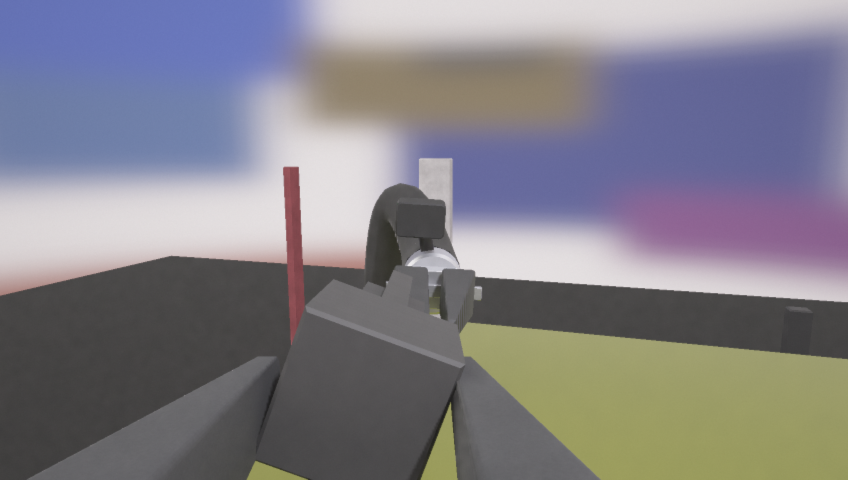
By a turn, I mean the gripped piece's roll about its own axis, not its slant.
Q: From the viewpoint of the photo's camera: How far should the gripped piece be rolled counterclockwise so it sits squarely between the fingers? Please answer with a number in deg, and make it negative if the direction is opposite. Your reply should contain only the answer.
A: +20

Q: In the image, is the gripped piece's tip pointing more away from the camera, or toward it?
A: away

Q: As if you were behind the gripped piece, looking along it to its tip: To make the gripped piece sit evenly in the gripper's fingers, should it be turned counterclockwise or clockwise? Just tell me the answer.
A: counterclockwise
